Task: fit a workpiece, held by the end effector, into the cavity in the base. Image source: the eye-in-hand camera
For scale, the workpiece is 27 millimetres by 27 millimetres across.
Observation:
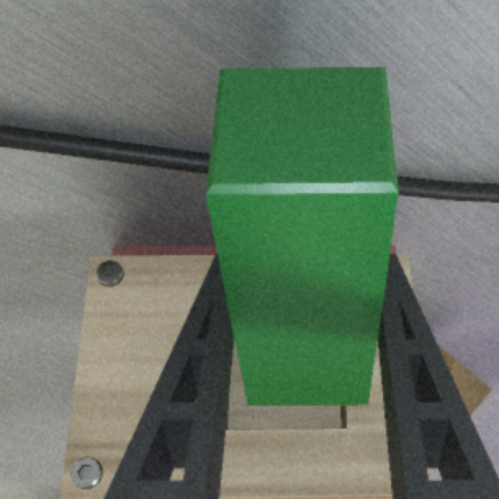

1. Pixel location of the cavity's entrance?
[284, 369]

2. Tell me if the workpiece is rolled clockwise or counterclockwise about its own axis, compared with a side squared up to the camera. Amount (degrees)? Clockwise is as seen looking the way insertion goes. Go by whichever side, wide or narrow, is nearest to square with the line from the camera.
1° clockwise

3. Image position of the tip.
[307, 354]

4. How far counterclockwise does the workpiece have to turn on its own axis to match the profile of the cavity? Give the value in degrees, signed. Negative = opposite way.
1

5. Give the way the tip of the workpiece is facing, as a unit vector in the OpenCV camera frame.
[0.01, 0.57, 0.82]

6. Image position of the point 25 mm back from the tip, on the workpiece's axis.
[306, 295]

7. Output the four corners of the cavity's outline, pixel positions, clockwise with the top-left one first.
[225, 314], [342, 313], [347, 428], [221, 430]

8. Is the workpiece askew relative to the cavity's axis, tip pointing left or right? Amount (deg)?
3° right

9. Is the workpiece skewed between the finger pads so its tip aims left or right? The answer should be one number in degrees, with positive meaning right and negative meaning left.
1

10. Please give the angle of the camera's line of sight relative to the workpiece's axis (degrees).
29

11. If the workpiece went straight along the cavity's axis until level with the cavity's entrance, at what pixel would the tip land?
[307, 360]

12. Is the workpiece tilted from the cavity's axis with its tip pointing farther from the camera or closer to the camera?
closer

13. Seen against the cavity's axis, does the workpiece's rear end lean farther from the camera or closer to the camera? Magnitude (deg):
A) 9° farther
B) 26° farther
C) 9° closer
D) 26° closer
A

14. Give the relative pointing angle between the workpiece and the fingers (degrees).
76

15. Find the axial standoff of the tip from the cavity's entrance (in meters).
0.0041

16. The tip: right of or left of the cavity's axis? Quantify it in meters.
0.0054 m right

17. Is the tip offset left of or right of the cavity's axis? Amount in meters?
0.0054 m right

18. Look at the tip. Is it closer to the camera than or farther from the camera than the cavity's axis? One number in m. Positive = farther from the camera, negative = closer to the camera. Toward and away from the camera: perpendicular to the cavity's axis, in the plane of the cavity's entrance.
0.0026

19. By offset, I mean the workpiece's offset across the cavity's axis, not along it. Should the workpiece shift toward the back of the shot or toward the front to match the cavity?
Toward the front

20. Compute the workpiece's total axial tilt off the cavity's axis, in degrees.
9
